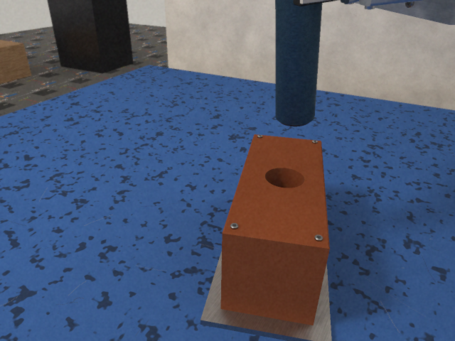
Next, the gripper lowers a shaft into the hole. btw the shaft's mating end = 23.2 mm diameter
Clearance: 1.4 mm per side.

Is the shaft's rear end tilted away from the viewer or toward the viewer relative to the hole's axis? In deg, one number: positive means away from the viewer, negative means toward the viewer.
-6.0
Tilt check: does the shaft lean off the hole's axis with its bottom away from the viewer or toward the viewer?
Away
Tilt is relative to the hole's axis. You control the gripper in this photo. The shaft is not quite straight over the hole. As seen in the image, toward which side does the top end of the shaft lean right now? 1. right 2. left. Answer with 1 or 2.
2
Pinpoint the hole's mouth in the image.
[284, 177]
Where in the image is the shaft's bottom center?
[294, 119]
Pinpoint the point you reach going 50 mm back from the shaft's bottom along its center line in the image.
[297, 33]
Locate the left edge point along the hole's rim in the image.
[265, 175]
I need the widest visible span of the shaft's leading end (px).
32 px
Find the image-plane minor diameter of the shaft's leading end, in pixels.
14 px
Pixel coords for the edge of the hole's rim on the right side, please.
[304, 179]
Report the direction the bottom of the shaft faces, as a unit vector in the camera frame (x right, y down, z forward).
[0.08, 0.82, 0.57]
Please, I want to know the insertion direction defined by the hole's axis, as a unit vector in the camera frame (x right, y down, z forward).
[-0.02, 0.87, 0.50]
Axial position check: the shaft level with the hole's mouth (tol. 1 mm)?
No
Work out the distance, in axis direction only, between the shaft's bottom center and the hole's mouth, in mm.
41 mm
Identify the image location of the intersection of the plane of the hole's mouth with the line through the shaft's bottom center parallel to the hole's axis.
[287, 177]
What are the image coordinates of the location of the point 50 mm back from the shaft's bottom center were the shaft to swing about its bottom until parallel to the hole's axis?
[305, 31]
